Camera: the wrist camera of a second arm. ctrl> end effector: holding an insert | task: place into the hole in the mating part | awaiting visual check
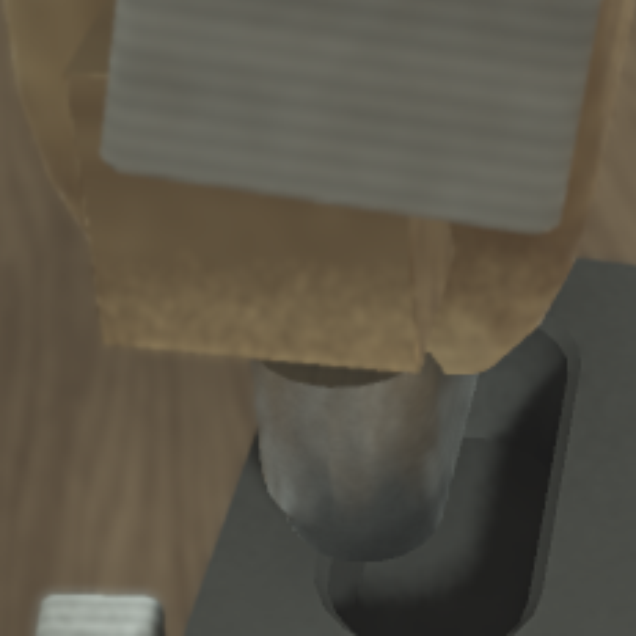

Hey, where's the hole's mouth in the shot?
(456, 457)

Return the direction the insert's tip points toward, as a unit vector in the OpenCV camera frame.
[0.06, 0.89, 0.45]

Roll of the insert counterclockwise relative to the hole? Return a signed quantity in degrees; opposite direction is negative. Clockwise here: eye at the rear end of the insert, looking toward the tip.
-1.4

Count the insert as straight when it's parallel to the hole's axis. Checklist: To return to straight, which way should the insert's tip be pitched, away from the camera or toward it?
The tip should be pitched 2.4° toward the camera.

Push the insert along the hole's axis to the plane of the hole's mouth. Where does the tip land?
(395, 448)

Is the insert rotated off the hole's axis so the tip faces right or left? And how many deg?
Right, 4.7°

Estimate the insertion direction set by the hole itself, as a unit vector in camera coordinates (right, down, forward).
[-0.02, 0.91, 0.42]

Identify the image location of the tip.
(396, 407)
